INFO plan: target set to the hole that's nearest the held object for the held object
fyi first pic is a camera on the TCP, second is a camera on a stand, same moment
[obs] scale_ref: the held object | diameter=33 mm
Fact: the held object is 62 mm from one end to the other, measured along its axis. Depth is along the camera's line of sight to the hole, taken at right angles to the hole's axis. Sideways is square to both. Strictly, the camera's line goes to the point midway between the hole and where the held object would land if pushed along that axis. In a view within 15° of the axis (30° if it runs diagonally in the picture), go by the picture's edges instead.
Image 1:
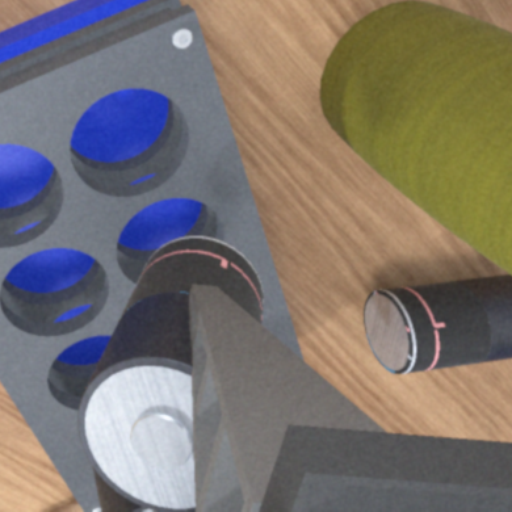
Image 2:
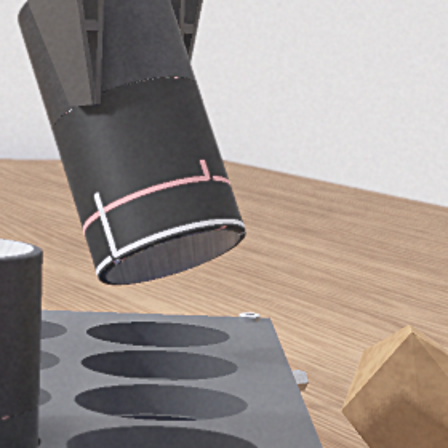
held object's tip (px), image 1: (201, 292)
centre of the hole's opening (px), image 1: (170, 245)
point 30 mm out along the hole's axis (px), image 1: (202, 312)
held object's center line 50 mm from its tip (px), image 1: (171, 403)
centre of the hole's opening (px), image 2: (159, 364)
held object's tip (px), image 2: (173, 257)
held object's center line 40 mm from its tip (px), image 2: (117, 85)
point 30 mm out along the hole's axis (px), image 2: (164, 225)
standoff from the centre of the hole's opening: 23.1 mm
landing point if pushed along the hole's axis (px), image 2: (168, 364)
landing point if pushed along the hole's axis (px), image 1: (176, 242)
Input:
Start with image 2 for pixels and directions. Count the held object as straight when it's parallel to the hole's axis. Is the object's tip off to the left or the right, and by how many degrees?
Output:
The right, 19°
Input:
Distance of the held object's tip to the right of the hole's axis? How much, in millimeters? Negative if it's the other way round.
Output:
+2.0
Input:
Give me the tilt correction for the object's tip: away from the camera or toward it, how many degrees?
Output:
Away from the camera, 22°
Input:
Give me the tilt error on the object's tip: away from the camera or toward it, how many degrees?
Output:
Toward the camera, 22°
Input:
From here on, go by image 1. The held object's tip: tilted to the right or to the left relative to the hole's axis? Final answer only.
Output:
right
